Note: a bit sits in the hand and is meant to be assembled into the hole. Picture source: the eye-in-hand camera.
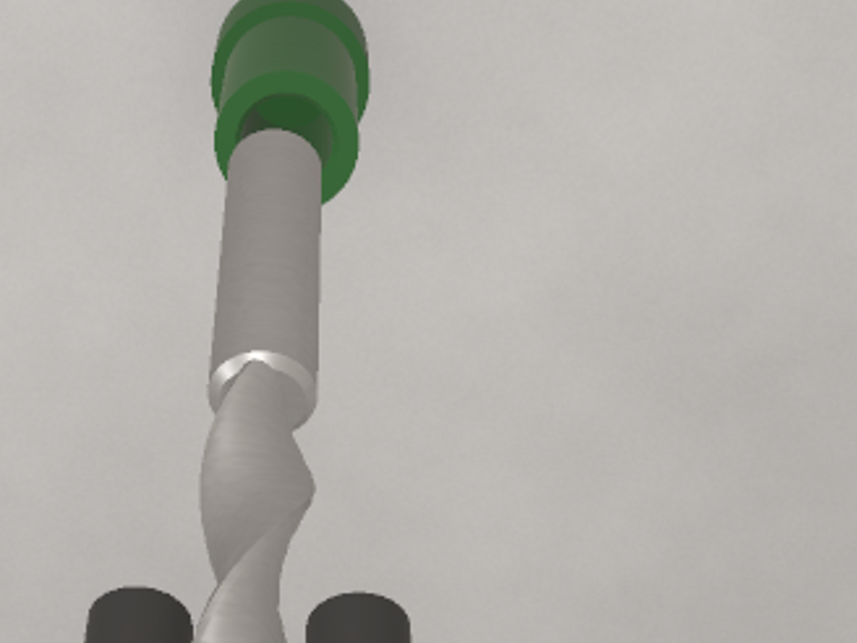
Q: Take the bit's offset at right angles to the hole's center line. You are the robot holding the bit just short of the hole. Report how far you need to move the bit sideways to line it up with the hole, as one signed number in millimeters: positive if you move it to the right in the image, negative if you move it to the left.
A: +1.3 mm
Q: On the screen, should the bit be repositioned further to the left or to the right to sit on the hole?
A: It should be repositioned further to the right.
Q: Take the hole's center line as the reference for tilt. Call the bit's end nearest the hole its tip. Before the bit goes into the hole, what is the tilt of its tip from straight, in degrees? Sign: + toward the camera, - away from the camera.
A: +12.5°
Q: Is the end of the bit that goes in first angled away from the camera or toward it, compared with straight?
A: toward
